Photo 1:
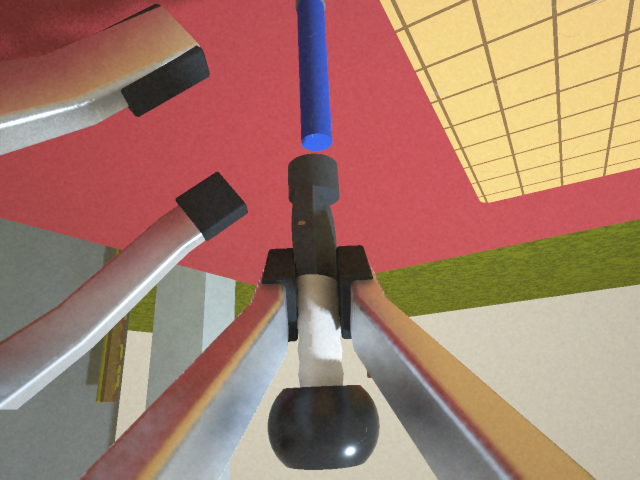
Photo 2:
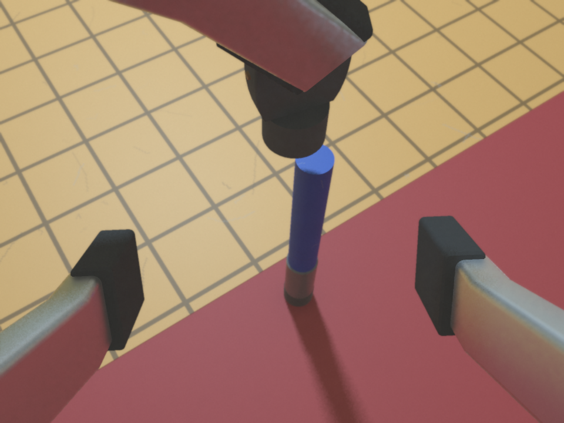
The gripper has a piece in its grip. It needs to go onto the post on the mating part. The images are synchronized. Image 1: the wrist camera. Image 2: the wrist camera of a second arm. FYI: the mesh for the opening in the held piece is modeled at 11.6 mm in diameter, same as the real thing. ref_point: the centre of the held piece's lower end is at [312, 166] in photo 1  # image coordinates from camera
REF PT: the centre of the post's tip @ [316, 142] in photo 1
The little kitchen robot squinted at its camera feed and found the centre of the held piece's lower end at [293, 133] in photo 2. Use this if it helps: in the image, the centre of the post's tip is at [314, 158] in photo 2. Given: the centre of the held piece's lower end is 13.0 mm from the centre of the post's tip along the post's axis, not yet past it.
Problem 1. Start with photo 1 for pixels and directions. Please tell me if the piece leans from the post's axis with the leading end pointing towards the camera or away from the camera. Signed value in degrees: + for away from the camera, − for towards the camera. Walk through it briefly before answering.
Leading end at [312, 166]
50 mm back along its center line: [319, 324]
If it were straight, that would be at [319, 324]
The difference has a component of 0.0 px away from the camera
At about 0.56 px/mm, that's 0.0 / 0.56 = 0.0 mm
Its back end leans asin(0.0 / 50) = 0° that way
So: 0

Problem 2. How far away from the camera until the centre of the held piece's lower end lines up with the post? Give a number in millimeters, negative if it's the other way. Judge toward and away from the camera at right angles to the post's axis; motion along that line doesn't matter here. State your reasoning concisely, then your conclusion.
Photo 1: leading end at [312, 166], post at [316, 142]
Photo 2: leading end at [293, 133], post at [314, 158]
Let g be the gap along the axis, d the offset away from photo 1's camera, and s the offset to the right in photo 1
s ≈ -1.7 mm
In photo 1 it looks 7.3 mm out along the axis: 0.84 g + 0.55 d = 7.3
In photo 2 it looks -6.0 mm across the axis (right is positive): 0.98 d - 0.22 s = -6.0
Solving: g = 12.9 mm, d = -6.5 mm
So: 6.5

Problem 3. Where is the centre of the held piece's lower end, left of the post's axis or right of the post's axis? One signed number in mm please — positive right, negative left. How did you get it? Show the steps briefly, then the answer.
Leading end at [312, 166], post at [316, 142]
Gap along the axis ≈ 13.0 mm
Pushed straight on, it lands at [311, 131]
Its miss has a component of 5.1 px left
Scale that way ≈ 2.97 px/mm
Offset = 5.1 / 2.97 = 1.7 mm
So: -1.7
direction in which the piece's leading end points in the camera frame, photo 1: [-0.04, -0.94, 0.35]
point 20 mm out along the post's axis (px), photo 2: [321, 107]
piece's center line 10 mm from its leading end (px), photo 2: [295, 106]
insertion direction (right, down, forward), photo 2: [-0.02, 0.52, 0.86]
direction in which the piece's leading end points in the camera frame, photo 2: [-0.02, 0.52, 0.86]
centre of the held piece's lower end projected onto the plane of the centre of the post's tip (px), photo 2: [291, 165]

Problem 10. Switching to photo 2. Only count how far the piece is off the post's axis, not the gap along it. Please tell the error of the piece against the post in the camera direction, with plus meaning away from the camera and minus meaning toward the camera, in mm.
-2.9 mm

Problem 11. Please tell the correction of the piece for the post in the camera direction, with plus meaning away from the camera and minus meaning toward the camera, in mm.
+2.9 mm
